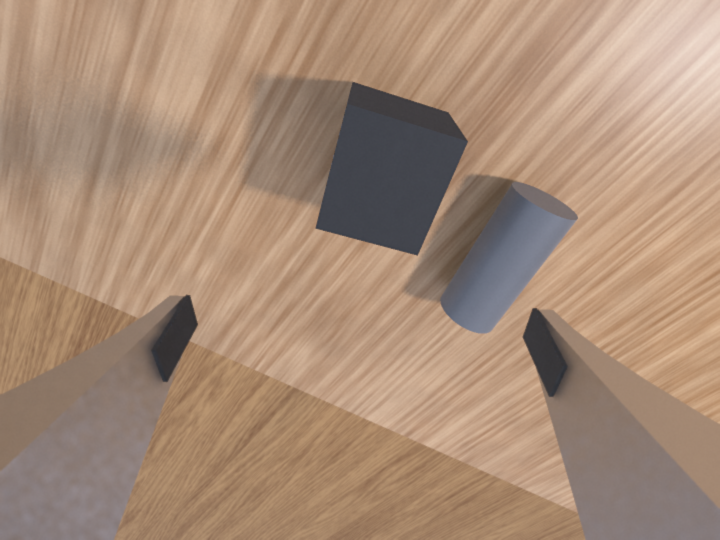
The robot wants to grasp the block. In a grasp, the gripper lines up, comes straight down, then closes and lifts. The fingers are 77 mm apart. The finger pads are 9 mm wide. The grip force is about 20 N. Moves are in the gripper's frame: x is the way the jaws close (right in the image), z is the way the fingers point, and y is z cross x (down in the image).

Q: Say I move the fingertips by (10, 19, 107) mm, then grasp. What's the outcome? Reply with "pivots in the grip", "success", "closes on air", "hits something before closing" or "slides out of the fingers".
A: success

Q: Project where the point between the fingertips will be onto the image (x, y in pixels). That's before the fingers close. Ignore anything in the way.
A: (384, 201)

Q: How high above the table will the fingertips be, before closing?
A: 15 mm
